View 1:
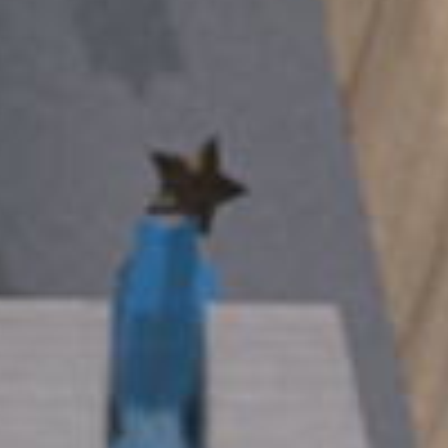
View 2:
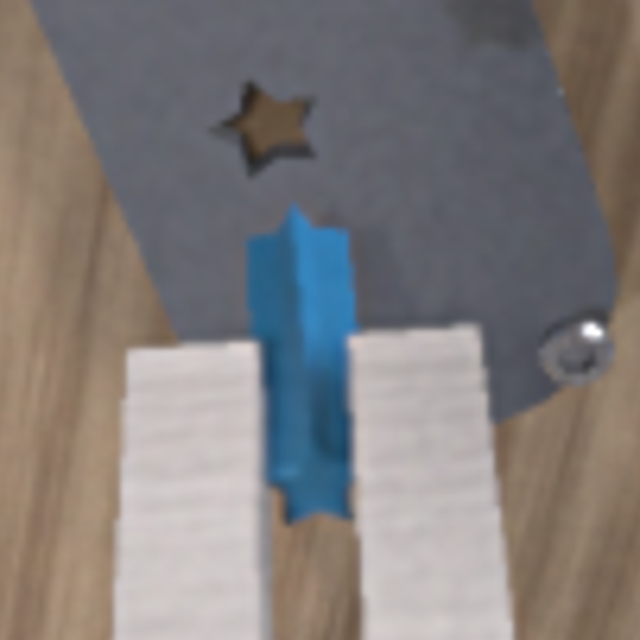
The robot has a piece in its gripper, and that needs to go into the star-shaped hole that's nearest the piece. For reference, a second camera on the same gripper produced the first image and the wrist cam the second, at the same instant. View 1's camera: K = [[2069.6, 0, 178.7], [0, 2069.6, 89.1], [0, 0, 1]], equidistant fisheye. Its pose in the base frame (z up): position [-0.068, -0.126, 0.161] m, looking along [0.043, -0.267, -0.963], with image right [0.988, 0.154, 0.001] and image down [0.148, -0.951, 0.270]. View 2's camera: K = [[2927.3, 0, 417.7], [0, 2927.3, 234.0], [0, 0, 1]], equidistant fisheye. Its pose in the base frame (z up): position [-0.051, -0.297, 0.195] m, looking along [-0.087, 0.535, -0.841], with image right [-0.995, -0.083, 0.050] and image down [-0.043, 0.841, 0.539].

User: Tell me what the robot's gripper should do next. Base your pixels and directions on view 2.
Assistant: Tilt the piece's tail end 2° to the far side, pivoting on its tip. Turn it 14° counterclockwise, as seen from its tail end. Shift the piece 2 mm left. Then push it straight in.
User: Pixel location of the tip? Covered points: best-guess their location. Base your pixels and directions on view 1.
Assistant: (167, 253)
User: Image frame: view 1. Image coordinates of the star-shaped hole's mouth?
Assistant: (193, 187)
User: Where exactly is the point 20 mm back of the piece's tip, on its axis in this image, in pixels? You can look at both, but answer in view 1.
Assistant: (157, 366)
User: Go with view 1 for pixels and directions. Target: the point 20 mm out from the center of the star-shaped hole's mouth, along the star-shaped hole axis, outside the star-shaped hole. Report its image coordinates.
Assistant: (195, 271)
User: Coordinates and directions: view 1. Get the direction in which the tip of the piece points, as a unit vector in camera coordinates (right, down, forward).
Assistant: [0.03, -0.30, 0.95]
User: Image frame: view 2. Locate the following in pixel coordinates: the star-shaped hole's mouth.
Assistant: (266, 129)
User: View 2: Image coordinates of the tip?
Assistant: (297, 246)
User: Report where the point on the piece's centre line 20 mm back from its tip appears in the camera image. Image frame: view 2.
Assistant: (308, 396)
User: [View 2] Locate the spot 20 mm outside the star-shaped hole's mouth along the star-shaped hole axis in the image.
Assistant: (268, 269)
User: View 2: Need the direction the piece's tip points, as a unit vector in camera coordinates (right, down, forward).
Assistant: [-0.07, -0.51, 0.86]
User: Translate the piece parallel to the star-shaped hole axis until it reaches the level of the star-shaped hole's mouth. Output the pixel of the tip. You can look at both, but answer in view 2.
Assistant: (293, 130)
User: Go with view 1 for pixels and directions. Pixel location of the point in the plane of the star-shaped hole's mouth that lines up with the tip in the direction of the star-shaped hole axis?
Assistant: (168, 183)
